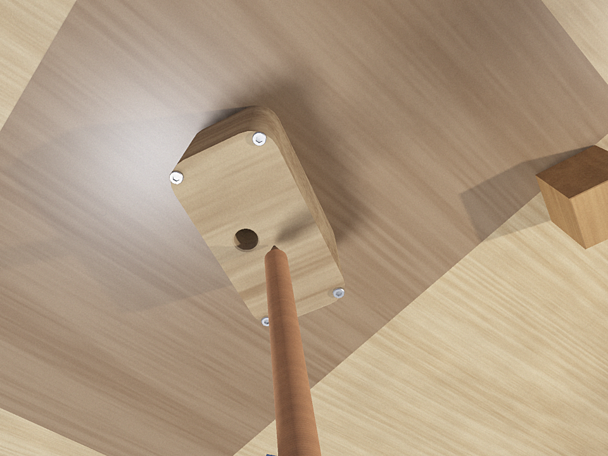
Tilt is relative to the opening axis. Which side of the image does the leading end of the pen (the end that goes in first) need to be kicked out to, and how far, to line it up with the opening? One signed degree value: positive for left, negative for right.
-4°
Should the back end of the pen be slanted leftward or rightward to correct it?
It should be slanted leftward.
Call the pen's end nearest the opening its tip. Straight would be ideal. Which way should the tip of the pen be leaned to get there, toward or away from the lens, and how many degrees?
Toward the lens, 4°
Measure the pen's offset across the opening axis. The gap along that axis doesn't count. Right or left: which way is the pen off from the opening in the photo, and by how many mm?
Right, 13.9 mm
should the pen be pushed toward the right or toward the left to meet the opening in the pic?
toward the left
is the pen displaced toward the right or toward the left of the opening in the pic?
toward the right
